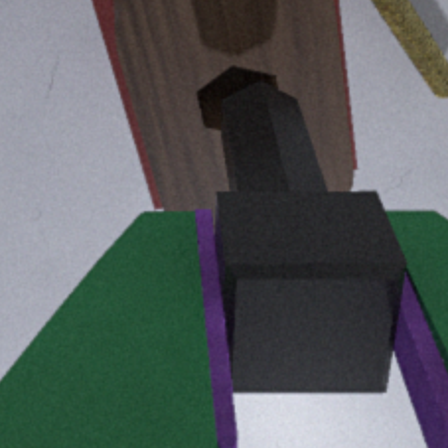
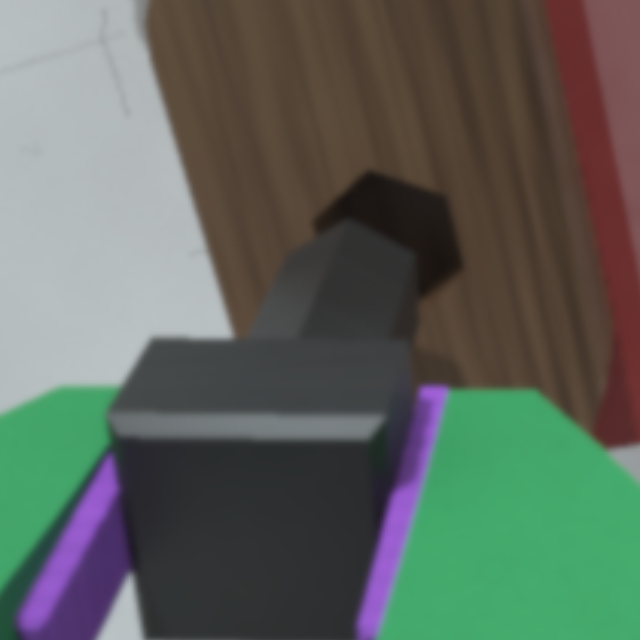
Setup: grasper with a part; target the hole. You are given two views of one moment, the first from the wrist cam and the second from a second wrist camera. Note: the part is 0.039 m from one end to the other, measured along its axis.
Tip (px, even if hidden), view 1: [258, 115]
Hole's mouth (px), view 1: [239, 101]
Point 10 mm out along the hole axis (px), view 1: [251, 147]
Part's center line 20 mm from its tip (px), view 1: [280, 208]
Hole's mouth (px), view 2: [388, 248]
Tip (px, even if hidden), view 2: [355, 284]
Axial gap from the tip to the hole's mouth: 5 mm
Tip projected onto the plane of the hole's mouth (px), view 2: [369, 266]
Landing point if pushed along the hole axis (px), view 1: [251, 92]

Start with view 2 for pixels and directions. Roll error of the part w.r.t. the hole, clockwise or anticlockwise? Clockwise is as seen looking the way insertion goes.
Clockwise

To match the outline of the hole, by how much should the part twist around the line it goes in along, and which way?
Anticlockwise, 12°.

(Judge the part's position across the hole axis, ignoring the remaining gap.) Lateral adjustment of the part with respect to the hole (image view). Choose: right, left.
Right

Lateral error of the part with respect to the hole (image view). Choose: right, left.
Left

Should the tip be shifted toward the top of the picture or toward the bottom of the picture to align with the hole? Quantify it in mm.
2 mm up

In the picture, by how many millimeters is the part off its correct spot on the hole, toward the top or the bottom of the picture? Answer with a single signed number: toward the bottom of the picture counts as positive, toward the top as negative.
+2 mm

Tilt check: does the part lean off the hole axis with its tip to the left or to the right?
Left

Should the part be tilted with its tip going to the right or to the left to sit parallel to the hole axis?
Right

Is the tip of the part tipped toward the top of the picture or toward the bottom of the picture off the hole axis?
Up
